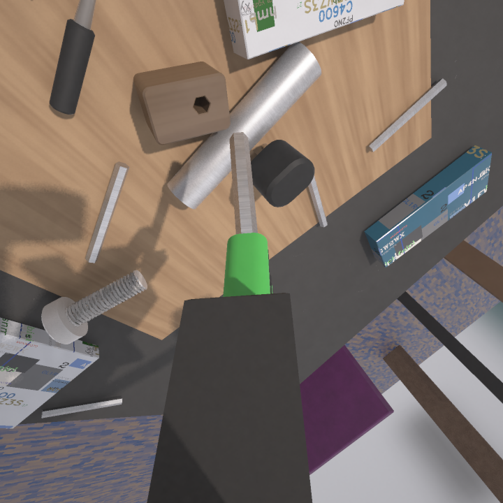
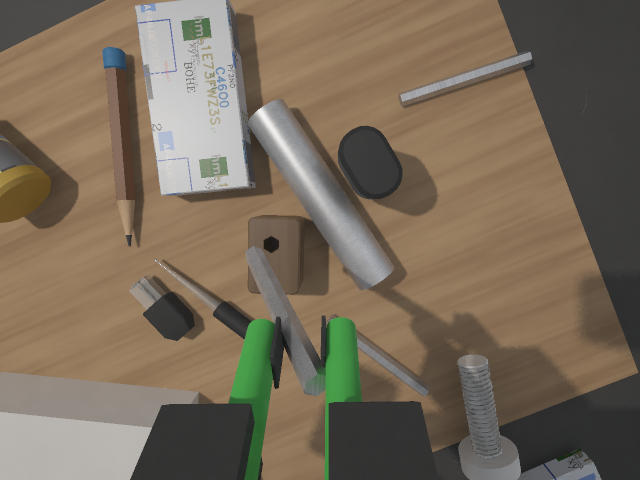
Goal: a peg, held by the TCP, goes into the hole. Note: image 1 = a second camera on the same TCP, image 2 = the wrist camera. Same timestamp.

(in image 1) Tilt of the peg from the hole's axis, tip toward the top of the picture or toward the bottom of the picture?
up
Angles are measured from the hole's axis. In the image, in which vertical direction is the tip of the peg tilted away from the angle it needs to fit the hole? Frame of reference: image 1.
Up
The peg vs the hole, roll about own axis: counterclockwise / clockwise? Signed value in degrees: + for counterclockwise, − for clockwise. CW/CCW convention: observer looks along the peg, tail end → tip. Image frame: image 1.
3
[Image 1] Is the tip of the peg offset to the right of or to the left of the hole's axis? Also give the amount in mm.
right, 1.1 mm
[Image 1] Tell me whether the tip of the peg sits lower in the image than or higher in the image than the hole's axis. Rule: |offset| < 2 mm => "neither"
neither
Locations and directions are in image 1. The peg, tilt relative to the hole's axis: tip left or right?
right
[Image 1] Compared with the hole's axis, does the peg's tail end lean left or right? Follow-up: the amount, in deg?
left, 17°
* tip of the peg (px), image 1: (238, 138)
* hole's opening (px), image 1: (201, 105)
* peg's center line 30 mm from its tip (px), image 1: (244, 206)
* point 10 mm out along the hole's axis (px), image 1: (208, 112)
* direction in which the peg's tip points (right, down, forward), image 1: [-0.08, -0.92, 0.38]
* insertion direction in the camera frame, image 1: [-0.41, -0.62, 0.67]
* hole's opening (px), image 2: (271, 244)
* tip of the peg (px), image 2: (253, 254)
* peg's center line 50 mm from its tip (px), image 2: (292, 334)
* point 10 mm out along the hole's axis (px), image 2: (267, 247)
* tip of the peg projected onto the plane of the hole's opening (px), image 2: (271, 242)
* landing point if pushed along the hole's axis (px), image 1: (204, 104)
